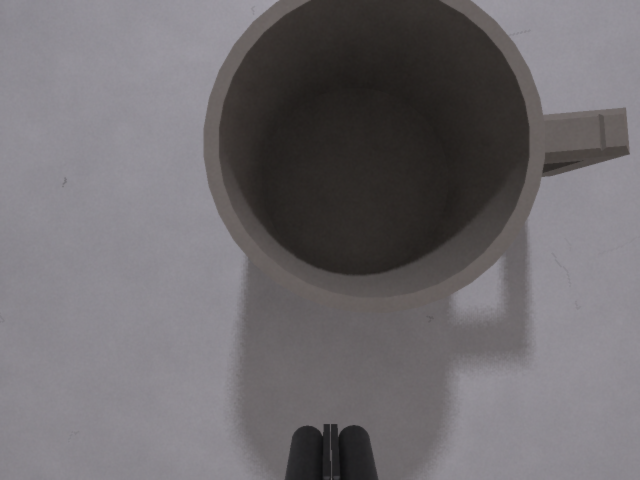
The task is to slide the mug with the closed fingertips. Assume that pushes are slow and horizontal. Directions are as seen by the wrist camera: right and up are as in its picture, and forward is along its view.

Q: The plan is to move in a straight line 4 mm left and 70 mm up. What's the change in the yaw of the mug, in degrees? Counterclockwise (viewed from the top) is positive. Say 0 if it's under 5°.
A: -15
